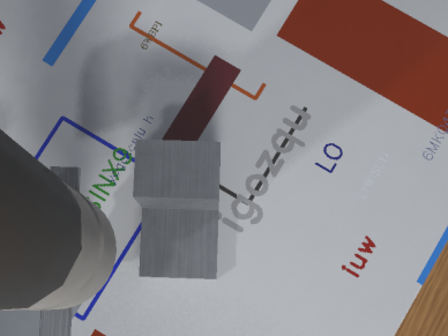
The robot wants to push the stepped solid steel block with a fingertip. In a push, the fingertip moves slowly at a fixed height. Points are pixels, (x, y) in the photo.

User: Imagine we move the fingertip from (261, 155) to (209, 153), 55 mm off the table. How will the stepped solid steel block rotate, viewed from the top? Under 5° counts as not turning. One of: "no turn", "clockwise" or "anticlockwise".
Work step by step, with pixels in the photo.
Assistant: In the photo, it goes mostly left.
The center of mass is at (179, 193). Projected to the push's height, it's at (177, 186).
The push's line passes above the center of mass.
Pushing left, above the center of mass, turns it counterclockwise.
Answer: anticlockwise
